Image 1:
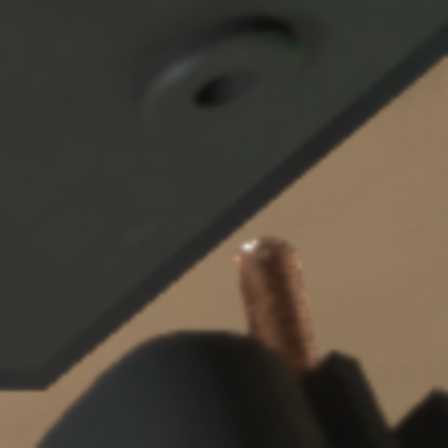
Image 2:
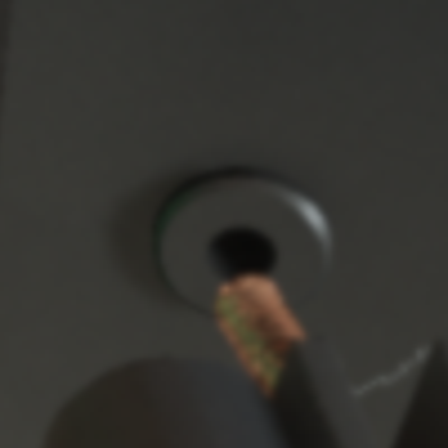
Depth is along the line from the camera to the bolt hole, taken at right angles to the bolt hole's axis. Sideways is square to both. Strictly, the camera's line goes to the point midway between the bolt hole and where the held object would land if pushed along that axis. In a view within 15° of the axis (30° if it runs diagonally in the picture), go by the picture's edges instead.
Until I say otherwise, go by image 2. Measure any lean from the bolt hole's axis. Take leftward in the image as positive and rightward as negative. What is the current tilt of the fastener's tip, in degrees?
18°
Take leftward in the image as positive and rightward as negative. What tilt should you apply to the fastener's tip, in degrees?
-18°
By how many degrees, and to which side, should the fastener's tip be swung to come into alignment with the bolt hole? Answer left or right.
18 degrees, right
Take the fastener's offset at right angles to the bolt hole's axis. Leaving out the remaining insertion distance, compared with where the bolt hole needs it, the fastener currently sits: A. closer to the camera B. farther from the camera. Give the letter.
A
